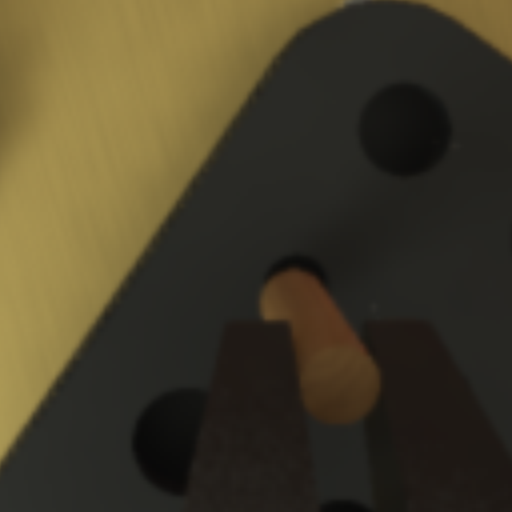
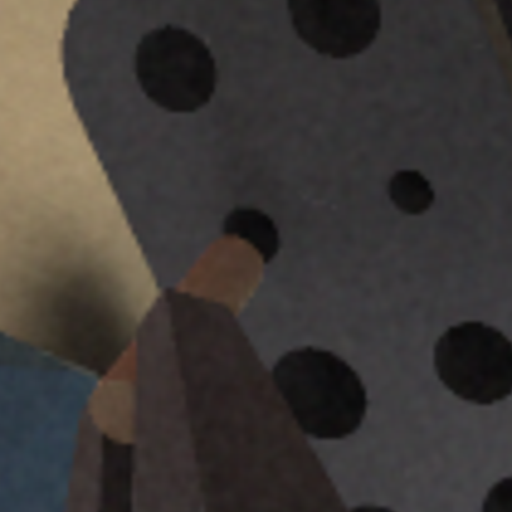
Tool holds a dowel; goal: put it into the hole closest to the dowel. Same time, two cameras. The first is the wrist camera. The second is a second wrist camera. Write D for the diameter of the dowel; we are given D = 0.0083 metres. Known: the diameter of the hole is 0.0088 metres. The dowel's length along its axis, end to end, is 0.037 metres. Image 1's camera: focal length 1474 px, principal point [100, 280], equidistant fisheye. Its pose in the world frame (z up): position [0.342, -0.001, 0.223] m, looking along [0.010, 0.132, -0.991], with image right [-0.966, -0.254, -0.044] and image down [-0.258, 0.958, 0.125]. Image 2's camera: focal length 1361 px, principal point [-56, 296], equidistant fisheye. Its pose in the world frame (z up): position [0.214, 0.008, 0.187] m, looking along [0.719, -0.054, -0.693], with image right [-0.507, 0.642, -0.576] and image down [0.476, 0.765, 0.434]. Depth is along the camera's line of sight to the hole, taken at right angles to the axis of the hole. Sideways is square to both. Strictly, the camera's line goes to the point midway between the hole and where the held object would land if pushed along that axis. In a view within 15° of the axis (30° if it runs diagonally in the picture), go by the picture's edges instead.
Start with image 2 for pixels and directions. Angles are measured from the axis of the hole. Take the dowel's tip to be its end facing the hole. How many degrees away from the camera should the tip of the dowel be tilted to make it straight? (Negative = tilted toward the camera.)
-3.2°
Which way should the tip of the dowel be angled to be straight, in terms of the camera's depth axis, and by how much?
Toward the camera, 3.2°
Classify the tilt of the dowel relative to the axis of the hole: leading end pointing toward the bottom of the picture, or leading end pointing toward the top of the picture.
up
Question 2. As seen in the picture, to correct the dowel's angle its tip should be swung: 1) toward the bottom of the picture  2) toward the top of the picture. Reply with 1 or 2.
1
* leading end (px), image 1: [293, 302]
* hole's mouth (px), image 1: [296, 288]
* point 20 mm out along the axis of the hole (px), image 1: [311, 310]
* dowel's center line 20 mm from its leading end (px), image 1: [315, 342]
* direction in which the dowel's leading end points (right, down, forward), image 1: [0.00, -0.21, 0.98]
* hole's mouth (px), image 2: [250, 236]
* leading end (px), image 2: [234, 264]
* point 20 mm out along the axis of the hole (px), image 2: [185, 300]
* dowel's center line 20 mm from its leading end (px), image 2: [180, 337]
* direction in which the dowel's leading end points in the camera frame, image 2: [0.50, -0.46, 0.74]
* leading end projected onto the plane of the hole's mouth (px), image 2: [252, 246]
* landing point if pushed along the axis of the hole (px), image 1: [289, 296]
